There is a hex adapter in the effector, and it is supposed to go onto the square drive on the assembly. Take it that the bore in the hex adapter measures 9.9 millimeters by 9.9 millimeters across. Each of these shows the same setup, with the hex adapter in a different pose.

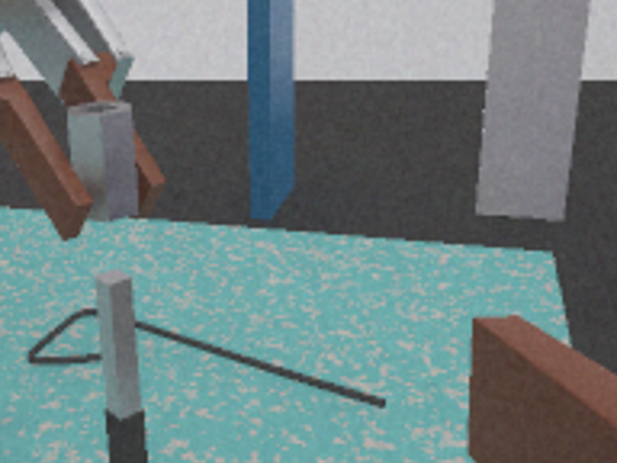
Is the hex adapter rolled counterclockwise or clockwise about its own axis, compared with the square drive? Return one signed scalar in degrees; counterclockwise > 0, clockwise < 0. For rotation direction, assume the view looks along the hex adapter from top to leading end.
0.0
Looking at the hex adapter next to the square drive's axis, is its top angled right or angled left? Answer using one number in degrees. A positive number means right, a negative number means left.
0.0
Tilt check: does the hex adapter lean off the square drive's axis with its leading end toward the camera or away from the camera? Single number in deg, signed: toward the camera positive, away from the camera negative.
0.0
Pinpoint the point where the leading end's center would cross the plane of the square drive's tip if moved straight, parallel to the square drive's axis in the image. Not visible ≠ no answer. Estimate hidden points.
(112, 276)
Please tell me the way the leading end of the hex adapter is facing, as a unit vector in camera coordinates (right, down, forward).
[0.08, 0.94, 0.33]

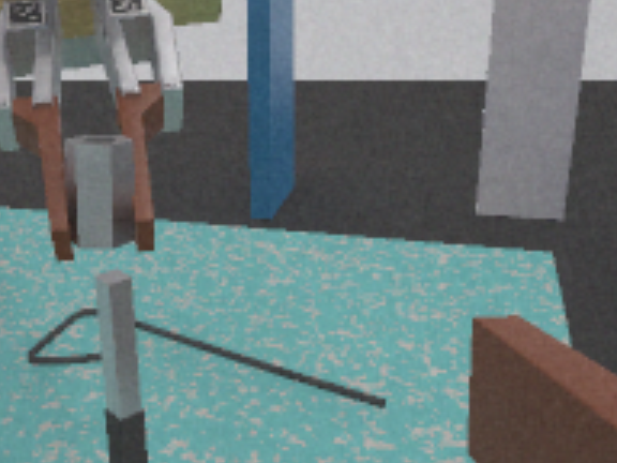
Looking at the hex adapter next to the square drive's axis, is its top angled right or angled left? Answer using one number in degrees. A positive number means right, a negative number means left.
+3.5
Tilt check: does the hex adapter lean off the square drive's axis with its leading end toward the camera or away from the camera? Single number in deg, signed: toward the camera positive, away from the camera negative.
+4.2
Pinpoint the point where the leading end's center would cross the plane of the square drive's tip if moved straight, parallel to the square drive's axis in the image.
(104, 273)
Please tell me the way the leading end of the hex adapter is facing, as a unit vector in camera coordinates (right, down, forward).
[0.02, 0.97, 0.26]

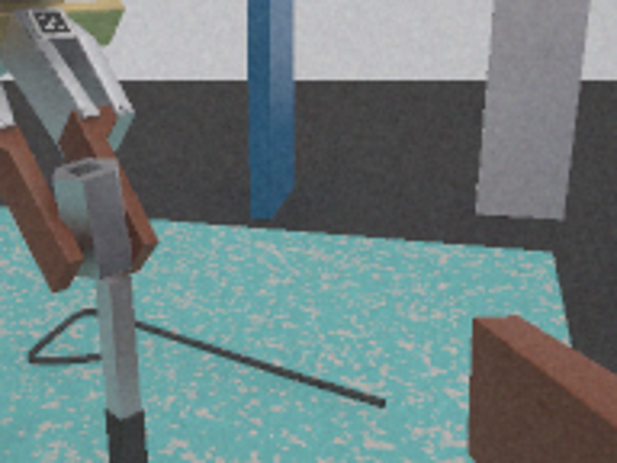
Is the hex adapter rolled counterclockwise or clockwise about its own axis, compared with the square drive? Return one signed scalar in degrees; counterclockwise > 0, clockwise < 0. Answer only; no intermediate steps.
-5.3
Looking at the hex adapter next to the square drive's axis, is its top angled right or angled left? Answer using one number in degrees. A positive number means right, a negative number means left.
-4.6
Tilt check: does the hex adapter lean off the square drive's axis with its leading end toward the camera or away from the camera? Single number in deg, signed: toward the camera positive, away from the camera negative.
-1.4
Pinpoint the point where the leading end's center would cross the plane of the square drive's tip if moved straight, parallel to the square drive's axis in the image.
(103, 279)
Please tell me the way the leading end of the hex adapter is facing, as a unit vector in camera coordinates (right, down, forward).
[0.16, 0.92, 0.35]

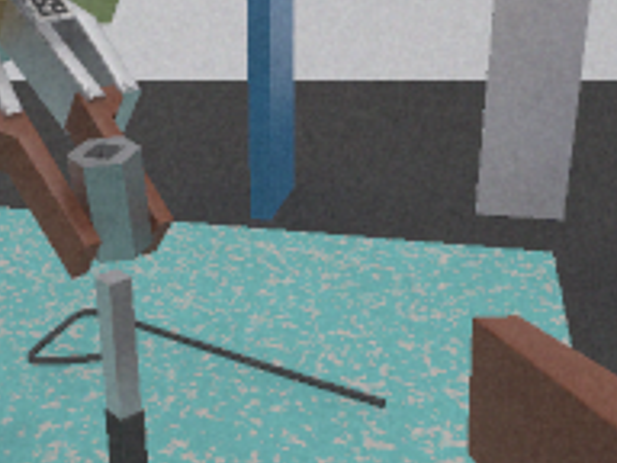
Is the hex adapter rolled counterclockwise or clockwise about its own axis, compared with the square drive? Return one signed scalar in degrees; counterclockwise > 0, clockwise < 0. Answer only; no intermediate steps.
+24.9
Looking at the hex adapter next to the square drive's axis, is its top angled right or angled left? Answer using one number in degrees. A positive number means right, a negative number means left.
-3.5
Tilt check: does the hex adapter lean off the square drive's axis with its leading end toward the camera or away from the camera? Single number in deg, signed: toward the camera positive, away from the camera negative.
-9.5
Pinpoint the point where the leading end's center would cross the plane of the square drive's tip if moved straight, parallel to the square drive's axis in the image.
(120, 280)
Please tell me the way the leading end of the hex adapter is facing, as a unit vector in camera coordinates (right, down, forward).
[0.14, 0.87, 0.48]

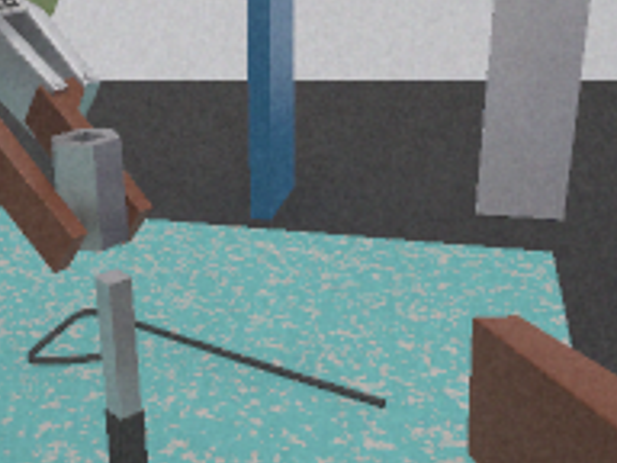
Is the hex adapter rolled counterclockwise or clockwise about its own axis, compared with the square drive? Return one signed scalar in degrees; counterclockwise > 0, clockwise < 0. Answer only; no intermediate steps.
+10.2
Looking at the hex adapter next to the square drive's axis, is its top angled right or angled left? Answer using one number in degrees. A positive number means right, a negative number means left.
0.0
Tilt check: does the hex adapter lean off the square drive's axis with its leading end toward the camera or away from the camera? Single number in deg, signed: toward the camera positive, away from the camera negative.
0.0
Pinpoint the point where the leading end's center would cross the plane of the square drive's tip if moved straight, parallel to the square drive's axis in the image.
(98, 285)
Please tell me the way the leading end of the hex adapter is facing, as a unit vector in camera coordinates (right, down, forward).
[0.08, 0.94, 0.33]
